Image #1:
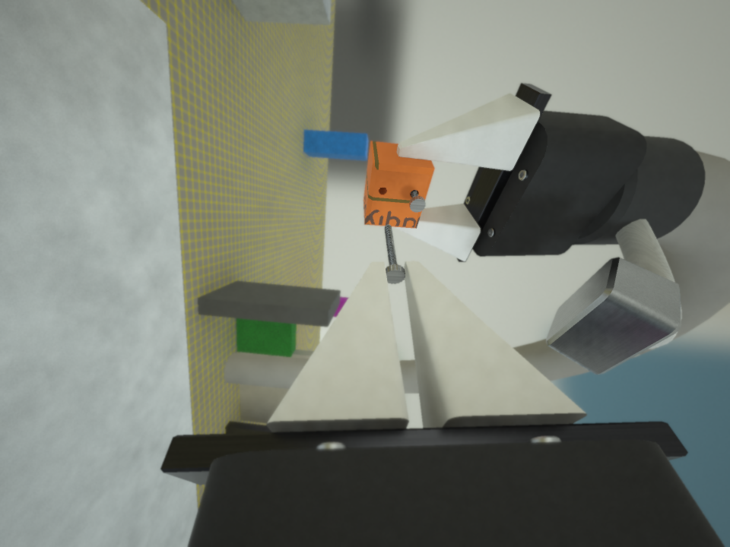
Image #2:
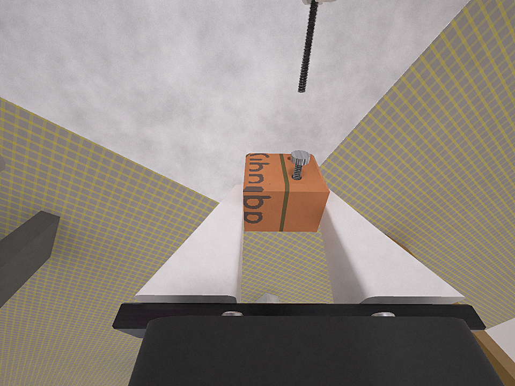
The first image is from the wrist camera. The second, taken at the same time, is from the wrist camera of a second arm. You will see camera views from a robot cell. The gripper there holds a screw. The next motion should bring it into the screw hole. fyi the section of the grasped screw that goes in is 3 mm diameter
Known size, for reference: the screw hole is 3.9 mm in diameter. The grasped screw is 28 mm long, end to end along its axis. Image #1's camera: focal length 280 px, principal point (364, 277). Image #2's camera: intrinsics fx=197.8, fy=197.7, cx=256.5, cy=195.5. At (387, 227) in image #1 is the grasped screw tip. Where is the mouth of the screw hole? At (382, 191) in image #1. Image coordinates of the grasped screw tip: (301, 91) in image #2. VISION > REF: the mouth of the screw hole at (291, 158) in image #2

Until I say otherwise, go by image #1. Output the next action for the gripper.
It's lined up and straight, so slide it straight in.
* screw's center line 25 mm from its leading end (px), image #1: (394, 271)
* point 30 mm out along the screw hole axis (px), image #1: (388, 230)
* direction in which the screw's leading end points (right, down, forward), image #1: [-0.03, -0.73, 0.68]
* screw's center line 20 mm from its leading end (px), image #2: (311, 20)
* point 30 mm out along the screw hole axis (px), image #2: (302, 85)
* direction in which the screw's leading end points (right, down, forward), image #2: [-0.02, 0.76, 0.65]
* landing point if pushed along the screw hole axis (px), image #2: (291, 158)
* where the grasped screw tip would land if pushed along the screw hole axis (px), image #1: (382, 191)
